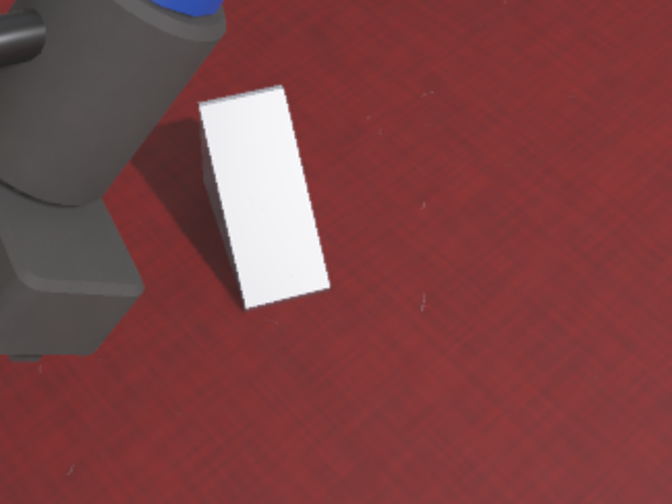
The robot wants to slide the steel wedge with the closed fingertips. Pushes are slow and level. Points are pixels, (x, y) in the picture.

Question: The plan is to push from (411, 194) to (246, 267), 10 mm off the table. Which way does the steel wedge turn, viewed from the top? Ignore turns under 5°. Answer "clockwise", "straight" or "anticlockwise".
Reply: clockwise
